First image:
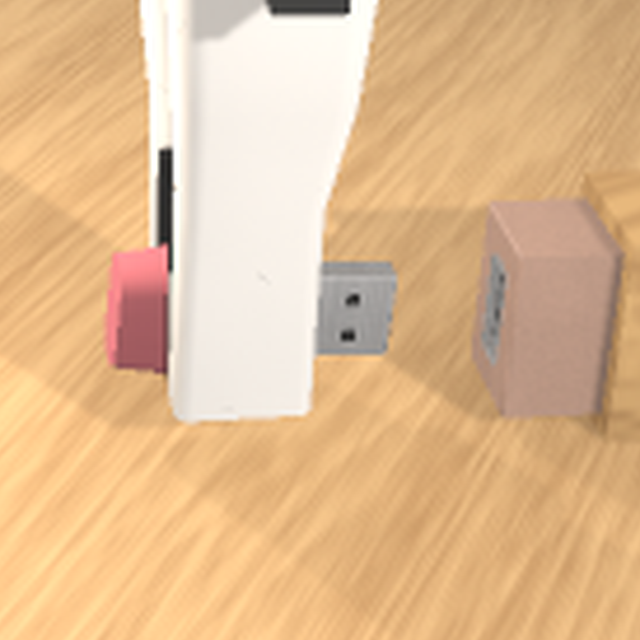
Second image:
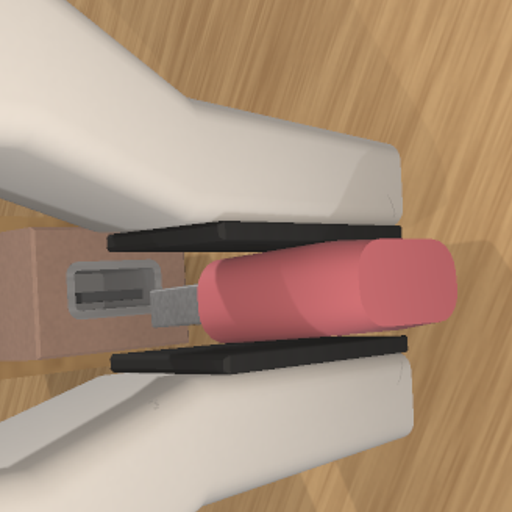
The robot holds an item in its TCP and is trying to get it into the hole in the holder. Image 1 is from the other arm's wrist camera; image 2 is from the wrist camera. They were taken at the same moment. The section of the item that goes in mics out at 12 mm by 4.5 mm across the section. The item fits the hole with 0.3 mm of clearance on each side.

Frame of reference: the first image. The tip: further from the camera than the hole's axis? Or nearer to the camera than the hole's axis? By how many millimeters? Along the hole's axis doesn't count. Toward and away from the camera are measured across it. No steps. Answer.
3 mm further
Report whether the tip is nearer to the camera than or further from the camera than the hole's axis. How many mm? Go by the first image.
3 mm further
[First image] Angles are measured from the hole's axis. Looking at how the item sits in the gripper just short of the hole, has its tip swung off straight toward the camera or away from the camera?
Its tip has swung 3° away from the camera.
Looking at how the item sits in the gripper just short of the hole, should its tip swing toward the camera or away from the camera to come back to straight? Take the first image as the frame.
Its tip should swing 3° toward the camera.
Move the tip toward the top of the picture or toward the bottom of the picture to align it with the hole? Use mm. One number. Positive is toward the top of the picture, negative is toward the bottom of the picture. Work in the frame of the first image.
-1
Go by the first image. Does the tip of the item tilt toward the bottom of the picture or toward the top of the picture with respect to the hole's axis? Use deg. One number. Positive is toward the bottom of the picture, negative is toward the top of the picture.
1
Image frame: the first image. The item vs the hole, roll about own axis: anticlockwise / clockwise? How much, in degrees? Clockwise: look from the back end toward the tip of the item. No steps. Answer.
1° clockwise
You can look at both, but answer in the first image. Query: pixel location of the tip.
(388, 308)
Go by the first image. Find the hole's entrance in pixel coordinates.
(494, 308)
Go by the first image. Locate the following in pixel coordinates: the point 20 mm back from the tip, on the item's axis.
(240, 309)
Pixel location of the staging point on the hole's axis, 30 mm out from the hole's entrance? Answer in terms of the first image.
(271, 316)
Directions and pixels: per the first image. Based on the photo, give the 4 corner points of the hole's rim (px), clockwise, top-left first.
(494, 257), (504, 275), (494, 359), (484, 340)
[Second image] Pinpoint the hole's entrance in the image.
(116, 288)
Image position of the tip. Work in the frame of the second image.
(190, 307)
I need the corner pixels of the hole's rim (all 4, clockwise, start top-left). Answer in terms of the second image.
(73, 270), (153, 267), (156, 305), (75, 311)
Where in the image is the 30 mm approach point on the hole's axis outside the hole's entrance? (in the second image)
(272, 273)
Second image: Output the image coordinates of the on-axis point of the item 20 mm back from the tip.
(298, 294)
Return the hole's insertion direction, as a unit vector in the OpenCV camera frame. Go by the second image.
[-0.75, 0.10, 0.65]
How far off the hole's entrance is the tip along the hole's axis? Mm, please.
14 mm
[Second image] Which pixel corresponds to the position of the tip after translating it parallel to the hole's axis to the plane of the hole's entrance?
(124, 311)
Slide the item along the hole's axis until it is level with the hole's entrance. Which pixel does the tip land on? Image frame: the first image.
(487, 305)
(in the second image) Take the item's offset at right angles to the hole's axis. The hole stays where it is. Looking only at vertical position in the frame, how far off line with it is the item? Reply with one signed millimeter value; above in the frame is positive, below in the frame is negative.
-3 mm
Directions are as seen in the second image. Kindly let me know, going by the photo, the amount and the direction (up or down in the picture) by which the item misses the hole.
Down, 3 mm
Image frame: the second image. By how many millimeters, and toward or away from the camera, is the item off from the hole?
1 mm away from the camera.
